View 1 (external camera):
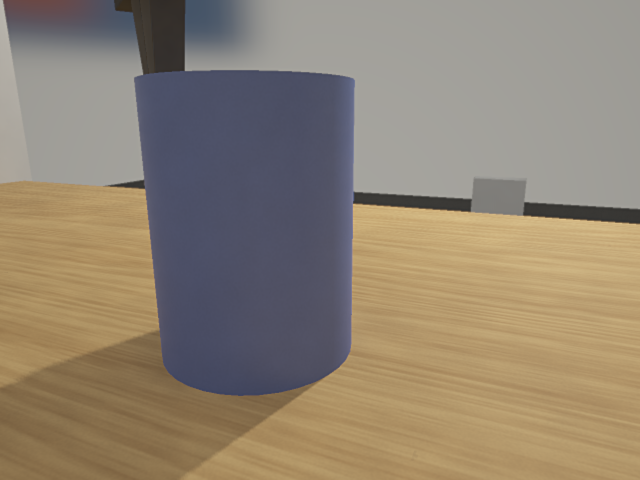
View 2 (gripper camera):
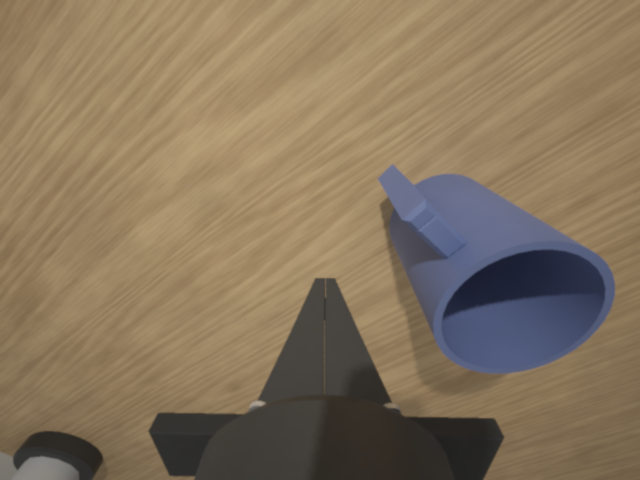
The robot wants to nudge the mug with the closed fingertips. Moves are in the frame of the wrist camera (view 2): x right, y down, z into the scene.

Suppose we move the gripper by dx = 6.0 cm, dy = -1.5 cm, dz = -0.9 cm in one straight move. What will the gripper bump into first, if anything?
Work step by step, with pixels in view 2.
Path of the gripper's tip: (325, 286) to (440, 259)
Height above the table: 6.2 cm to 6.2 cm
After 3.6 cm, a finger hits the mug at (435, 313).
Answer: The mug
